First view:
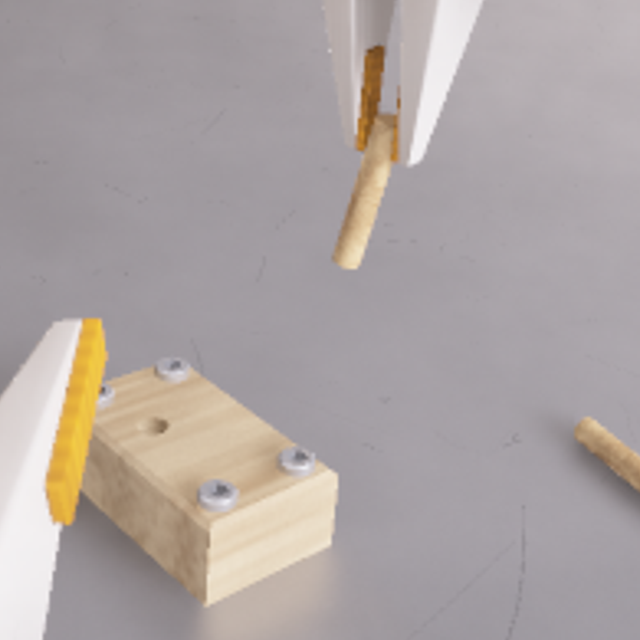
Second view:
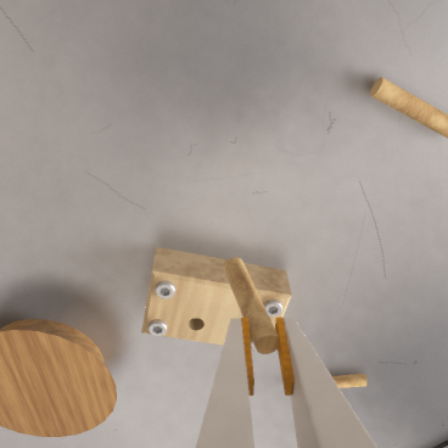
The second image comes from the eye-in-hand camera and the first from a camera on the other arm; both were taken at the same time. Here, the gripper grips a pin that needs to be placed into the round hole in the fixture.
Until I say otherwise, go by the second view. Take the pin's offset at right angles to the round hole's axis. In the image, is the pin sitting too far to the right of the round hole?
Yes

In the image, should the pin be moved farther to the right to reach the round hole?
No

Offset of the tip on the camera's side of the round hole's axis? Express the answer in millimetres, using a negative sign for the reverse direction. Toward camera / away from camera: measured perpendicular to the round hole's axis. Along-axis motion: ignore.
41.7

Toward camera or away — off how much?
41.7 mm toward the camera.

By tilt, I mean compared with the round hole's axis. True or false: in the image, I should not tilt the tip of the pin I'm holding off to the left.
True

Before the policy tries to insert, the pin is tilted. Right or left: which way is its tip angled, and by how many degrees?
Left, 12 degrees
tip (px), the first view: x=345, y=260
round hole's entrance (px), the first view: x=152, y=425
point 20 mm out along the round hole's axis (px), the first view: x=156, y=330
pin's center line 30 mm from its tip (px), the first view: x=388, y=128
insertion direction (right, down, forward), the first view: [-0.10, 0.90, 0.42]
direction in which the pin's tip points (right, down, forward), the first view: [-0.26, 0.82, 0.50]
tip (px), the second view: x=233, y=266
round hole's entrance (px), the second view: x=196, y=324
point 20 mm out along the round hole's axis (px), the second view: x=194, y=364
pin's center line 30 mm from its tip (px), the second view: x=265, y=339
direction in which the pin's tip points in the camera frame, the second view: [-0.22, -0.59, 0.78]
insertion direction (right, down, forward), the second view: [-0.01, -0.60, 0.80]
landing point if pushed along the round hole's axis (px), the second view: x=230, y=222
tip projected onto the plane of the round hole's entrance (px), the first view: x=334, y=366
